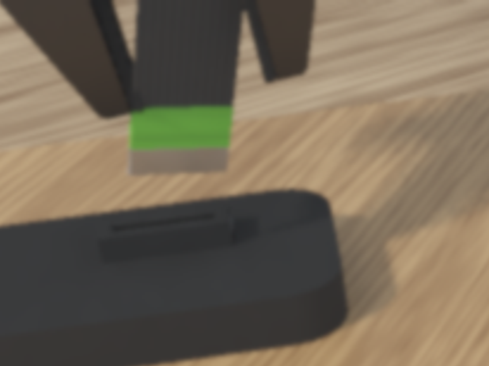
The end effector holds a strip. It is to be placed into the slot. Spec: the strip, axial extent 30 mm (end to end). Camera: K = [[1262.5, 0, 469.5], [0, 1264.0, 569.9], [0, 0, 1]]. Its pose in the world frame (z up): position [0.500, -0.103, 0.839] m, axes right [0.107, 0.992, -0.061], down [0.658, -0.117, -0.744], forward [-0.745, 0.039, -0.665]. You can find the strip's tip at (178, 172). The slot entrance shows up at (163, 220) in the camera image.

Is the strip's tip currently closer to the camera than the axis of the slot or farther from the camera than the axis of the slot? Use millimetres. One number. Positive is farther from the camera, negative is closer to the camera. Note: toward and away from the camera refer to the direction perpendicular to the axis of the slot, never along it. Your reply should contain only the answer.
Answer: -8.7
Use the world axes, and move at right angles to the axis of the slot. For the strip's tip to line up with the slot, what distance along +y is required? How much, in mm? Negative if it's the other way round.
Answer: -5.0
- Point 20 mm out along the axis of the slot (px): (132, 90)
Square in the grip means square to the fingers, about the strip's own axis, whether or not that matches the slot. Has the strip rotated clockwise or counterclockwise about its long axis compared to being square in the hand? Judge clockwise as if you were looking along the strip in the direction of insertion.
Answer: Counterclockwise
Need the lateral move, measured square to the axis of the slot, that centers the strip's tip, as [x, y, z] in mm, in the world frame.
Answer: [-8.0, -5.0, 0.0]
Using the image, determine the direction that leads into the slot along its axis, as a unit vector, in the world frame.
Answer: [0.00, 0.00, -1.00]
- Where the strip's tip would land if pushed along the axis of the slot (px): (193, 241)
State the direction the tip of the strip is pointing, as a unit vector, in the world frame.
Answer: [-0.09, -0.28, -0.95]
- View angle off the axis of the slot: 65°
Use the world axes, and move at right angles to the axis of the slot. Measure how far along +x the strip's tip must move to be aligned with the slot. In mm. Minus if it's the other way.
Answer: -8.0
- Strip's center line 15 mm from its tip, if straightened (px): (154, 66)
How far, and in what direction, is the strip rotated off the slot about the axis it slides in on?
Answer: 18 degrees counterclockwise
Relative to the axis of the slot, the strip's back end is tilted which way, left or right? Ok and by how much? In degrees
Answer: 15° right
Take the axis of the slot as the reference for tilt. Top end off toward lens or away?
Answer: toward
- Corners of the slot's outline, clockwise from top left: (112, 224), (214, 211), (215, 217), (112, 230)
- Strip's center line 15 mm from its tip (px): (186, 71)
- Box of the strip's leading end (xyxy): [127, 168, 226, 176]
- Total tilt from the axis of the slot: 17°
